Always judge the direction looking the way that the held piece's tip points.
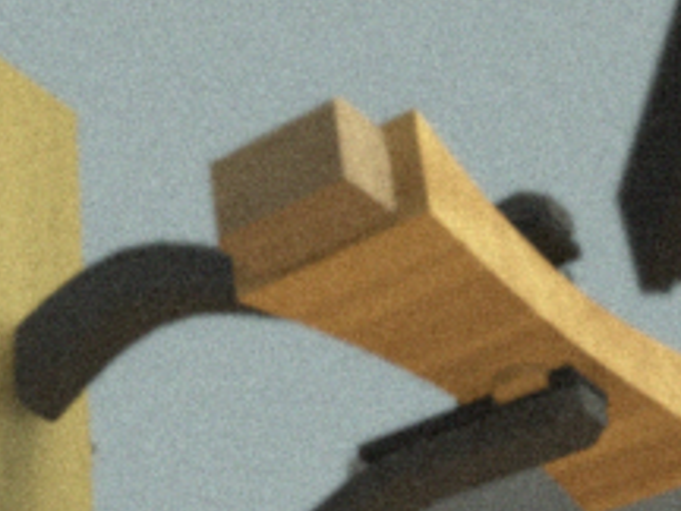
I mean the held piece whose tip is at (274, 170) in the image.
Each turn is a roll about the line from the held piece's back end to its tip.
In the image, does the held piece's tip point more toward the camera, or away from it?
toward
